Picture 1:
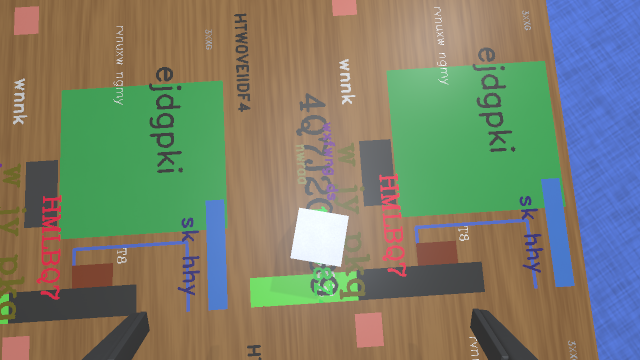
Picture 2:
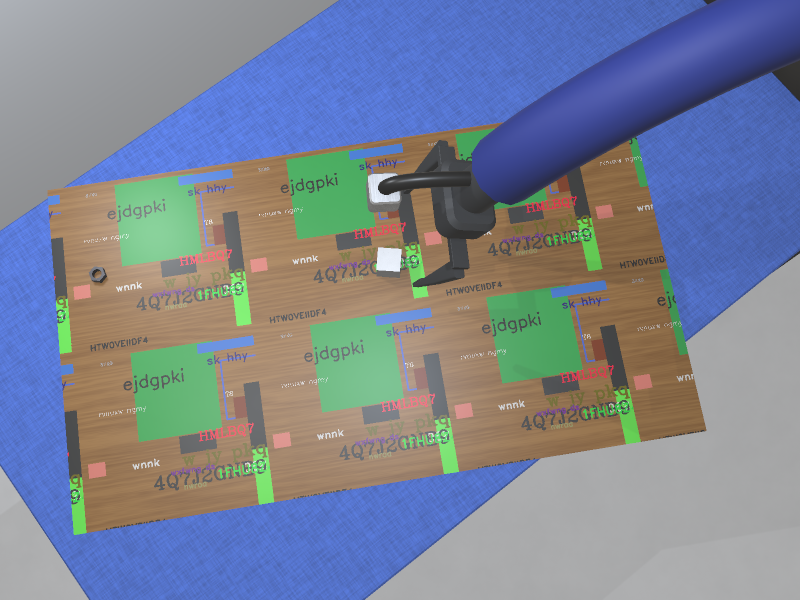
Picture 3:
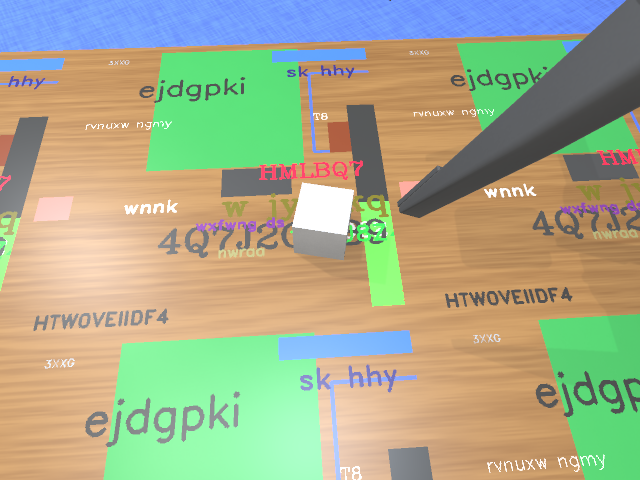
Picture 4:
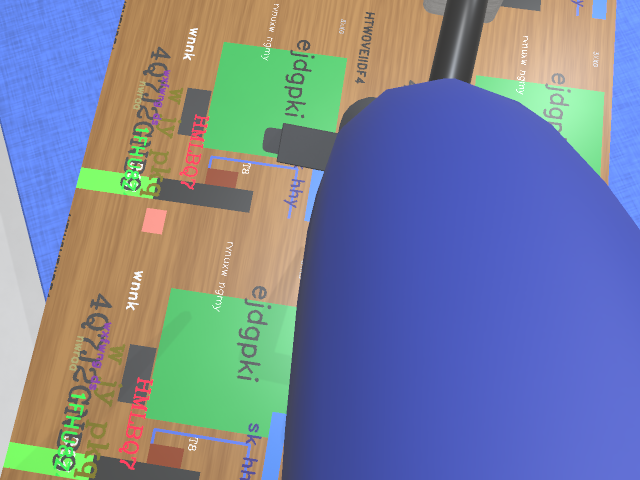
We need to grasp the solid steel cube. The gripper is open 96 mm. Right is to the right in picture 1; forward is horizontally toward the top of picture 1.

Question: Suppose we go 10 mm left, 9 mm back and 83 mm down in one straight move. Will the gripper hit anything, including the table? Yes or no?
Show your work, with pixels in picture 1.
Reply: Path of the gripper's tip: (309, 318) to (293, 298)
Height above the table: 106 mm to 24 mm
Nothing is in the way.
Answer: No
